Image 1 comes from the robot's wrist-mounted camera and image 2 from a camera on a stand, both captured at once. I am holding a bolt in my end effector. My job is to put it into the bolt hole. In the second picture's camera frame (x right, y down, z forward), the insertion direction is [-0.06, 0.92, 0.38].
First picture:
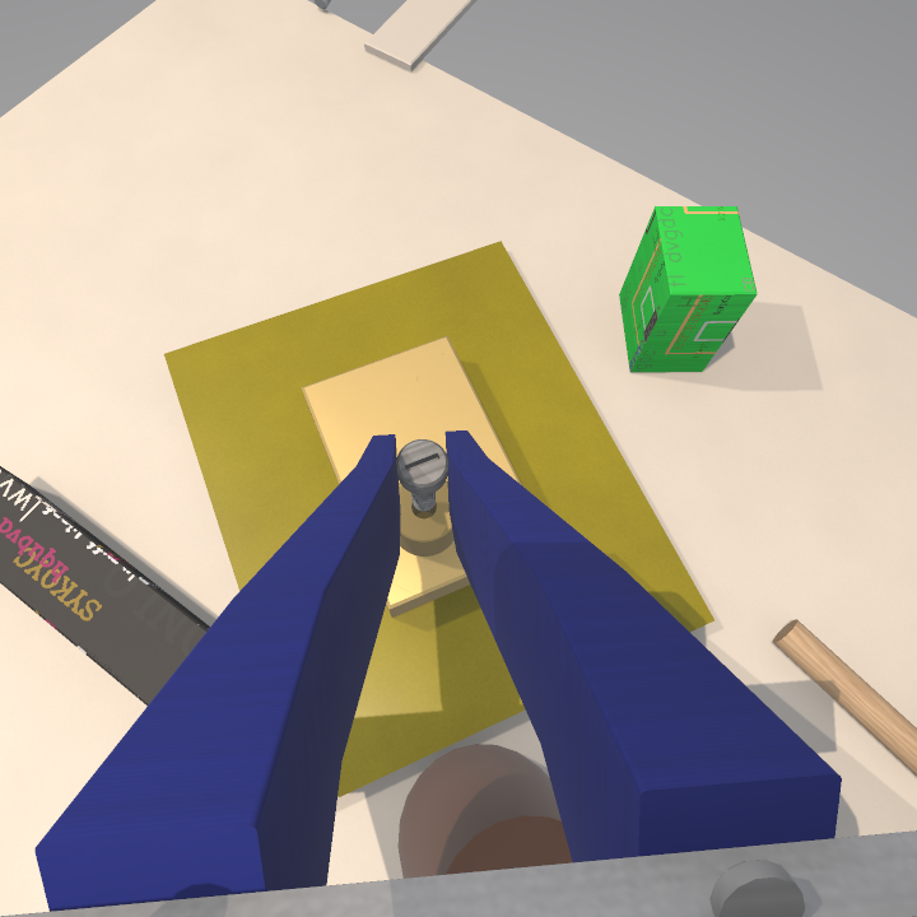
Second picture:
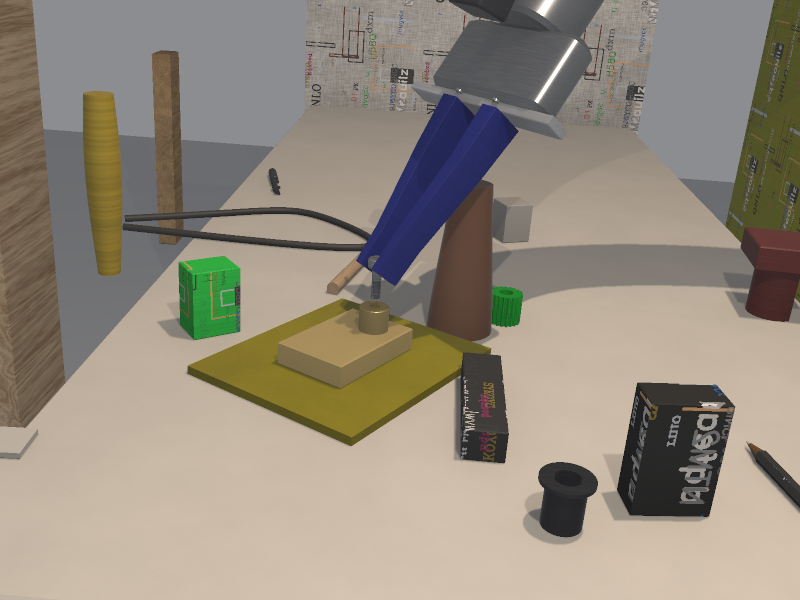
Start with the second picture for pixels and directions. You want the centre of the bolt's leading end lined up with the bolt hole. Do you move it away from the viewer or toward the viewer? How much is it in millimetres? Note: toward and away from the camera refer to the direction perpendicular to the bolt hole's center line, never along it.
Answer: 0.2 mm toward
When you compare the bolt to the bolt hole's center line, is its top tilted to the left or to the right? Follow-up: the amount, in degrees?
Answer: 0°
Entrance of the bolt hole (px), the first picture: (424, 506)
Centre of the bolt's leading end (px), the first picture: (423, 500)
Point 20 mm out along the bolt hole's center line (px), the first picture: (422, 479)
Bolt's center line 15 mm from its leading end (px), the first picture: (423, 479)
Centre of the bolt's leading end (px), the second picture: (375, 297)
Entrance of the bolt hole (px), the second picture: (374, 306)
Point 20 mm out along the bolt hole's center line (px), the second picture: (376, 275)
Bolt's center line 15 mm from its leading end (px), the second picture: (376, 275)
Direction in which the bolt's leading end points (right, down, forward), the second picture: [-0.06, 0.92, 0.38]
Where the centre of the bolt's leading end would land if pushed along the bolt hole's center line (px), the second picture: (374, 306)
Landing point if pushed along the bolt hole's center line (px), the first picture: (424, 507)
